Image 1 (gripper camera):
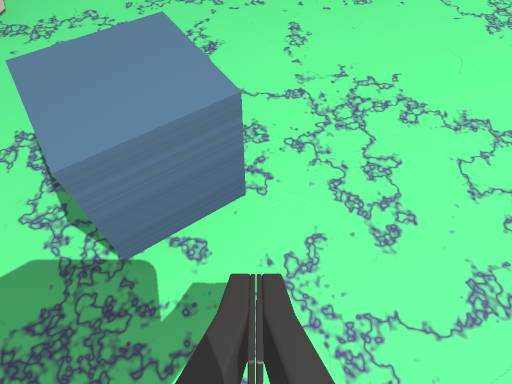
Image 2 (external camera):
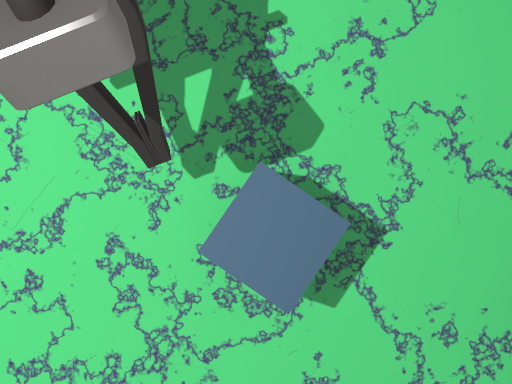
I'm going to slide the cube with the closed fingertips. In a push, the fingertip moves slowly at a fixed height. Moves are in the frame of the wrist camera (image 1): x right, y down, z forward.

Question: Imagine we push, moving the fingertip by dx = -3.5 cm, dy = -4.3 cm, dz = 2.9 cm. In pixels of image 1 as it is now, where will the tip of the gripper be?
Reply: (158, 153)

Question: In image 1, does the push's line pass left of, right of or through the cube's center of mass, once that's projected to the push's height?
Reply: Through it

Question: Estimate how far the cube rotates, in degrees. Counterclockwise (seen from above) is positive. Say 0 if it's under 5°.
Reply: 0
